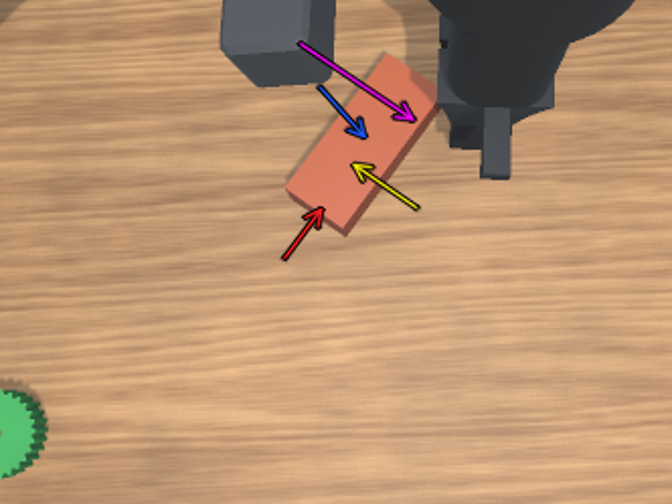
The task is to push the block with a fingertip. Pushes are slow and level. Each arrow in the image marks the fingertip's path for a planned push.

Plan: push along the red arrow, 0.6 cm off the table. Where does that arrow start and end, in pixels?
From [284, 258] to [321, 209]

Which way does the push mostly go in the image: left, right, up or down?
up

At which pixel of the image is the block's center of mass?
[366, 145]

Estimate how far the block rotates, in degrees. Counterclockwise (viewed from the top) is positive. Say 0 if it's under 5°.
0
